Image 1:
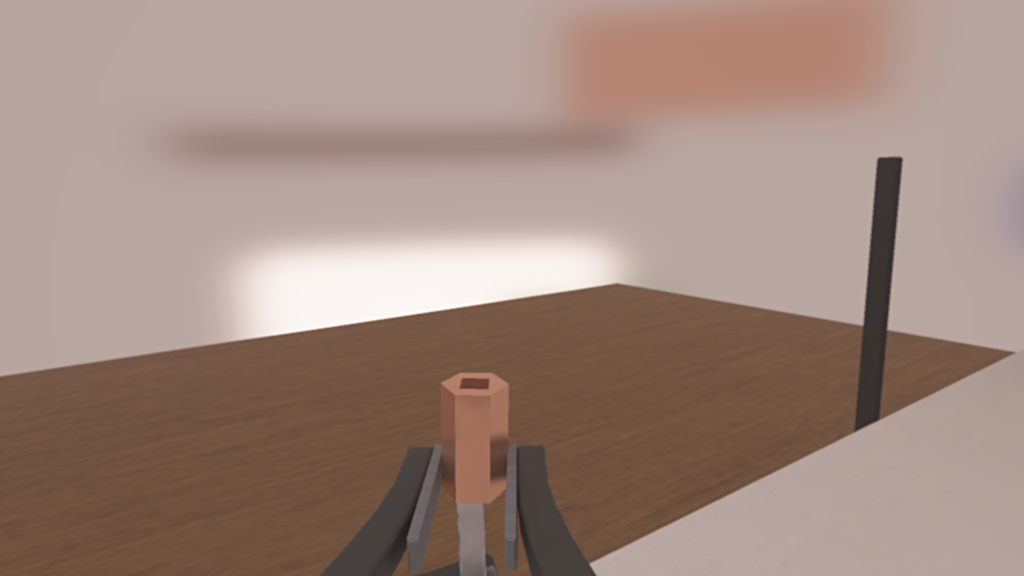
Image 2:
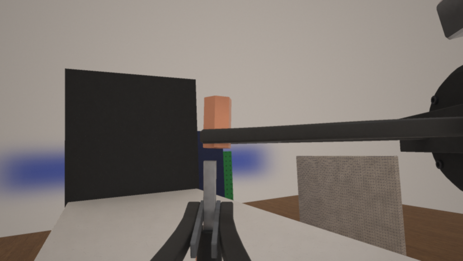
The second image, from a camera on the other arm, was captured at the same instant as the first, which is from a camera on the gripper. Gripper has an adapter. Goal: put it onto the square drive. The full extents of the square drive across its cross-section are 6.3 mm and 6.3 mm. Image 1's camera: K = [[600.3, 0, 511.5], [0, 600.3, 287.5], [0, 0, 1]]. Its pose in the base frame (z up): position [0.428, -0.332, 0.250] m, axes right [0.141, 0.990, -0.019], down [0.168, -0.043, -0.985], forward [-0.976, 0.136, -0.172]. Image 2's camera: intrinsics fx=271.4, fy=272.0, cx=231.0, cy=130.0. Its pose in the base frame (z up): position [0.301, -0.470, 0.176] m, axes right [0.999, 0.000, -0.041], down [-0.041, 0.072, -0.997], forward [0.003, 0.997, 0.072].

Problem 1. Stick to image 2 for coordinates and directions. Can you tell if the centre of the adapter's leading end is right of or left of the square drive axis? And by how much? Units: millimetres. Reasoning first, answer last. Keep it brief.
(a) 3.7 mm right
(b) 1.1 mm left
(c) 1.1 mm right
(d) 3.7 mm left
Leading end at [217, 148], square drive at [210, 160]
Gap along the axis ≈ 6.8 mm
Pushed straight on, it lands at [217, 160]
Its miss has a component of 7.0 px right
Scale that way ≈ 1.87 px/mm
Offset = 7.0 / 1.87 = 3.7 mm
Final answer: a
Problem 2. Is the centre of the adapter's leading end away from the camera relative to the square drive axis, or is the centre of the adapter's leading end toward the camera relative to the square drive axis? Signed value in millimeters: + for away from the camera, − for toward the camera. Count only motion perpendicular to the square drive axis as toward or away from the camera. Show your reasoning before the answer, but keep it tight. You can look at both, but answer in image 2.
Image 2: leading end at [217, 148], square drive at [210, 160]
Image 1: leading end at [474, 488], square drive at [469, 505]
Let g be the gap along the axis, d the offset away from image 2's camera, and s the offset to the right in image 2
s ≈ 3.8 mm
In image 2 it looks 6.8 mm out along the axis: 1.0 g + 0.05 d = 6.8
In image 1 it looks 1.4 mm across the axis (right is positive): 0.99 d + 0.12 s = 1.4
Solving: g = 6.8 mm, d = 1.0 mm
Final answer: 1.0
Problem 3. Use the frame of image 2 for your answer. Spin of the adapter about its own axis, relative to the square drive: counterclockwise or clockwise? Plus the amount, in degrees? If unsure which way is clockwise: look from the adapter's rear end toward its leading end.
clockwise, 9°
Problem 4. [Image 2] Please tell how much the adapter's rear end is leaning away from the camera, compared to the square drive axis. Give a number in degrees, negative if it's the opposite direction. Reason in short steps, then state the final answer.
If it were straight, the adapter would be seen about 90° from end-on
It's seen about 92° from end-on
Its rear end leans 92 - 90 = 2° away from the camera, so its leading end points toward the camera
Final answer: 2
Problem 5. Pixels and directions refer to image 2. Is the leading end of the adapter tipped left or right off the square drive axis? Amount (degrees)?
left, 1°
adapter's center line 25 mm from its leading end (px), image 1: [474, 391]
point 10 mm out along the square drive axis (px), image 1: [468, 468]
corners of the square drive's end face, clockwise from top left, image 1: [456, 499], [481, 496], [483, 511], [457, 513]
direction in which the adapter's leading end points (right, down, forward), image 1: [-0.01, 0.97, 0.22]
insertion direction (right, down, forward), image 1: [0.02, 0.98, 0.21]
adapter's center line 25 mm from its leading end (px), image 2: [218, 102]
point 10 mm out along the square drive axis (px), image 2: [210, 142]
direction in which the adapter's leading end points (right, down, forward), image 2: [-0.02, 1.00, -0.10]
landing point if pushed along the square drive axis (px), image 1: [475, 513]
